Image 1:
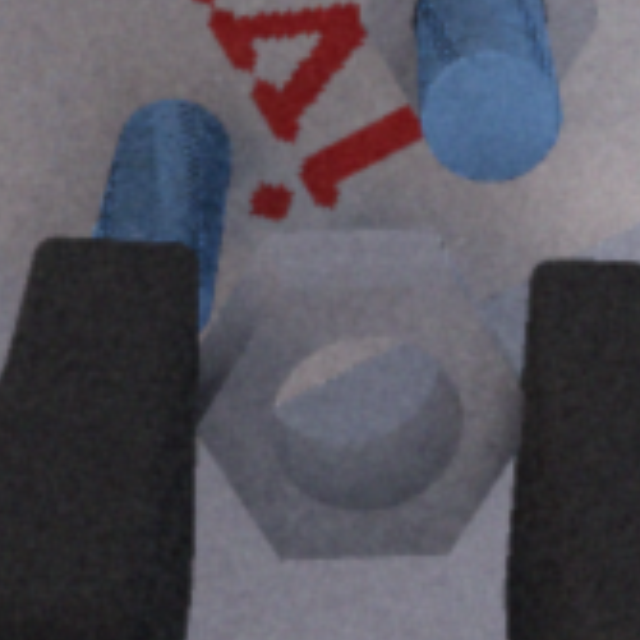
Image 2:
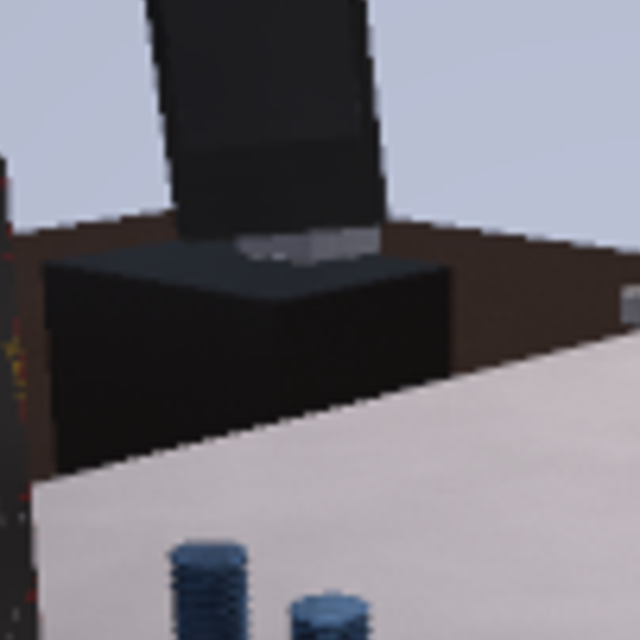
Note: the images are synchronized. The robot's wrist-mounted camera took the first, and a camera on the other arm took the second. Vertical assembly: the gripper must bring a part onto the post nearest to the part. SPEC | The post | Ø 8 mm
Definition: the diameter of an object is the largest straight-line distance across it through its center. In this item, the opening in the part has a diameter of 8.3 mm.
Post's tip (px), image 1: (491, 119)
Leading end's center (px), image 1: (347, 360)
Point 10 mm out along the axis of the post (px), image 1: (498, 180)
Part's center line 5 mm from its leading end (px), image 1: (361, 407)
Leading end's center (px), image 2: (308, 241)
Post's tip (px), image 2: (329, 605)
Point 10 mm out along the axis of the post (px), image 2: (326, 501)
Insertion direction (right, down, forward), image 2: [-0.02, 0.94, 0.34]
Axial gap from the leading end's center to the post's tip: 32.6 mm
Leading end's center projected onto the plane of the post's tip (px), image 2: (319, 581)
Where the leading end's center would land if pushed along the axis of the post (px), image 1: (353, 128)

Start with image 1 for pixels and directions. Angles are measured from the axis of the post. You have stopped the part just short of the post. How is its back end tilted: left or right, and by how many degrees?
Right, 7.4°

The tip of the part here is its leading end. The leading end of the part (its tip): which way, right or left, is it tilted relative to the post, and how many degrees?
Left, 7.4°
